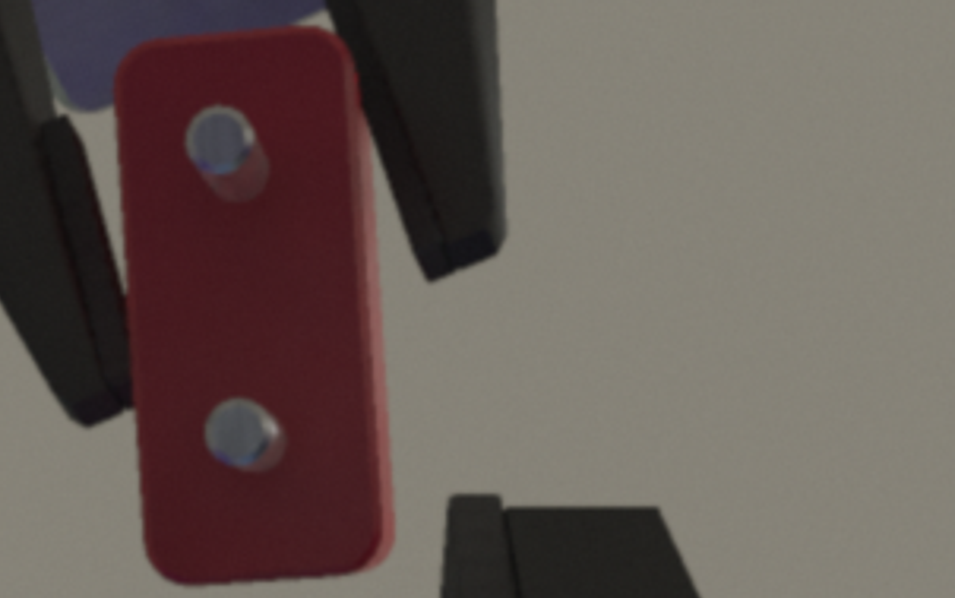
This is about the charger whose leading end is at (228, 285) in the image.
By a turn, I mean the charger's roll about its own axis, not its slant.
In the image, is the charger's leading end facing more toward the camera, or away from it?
toward
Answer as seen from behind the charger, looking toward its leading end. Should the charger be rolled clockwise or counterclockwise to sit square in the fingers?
clockwise
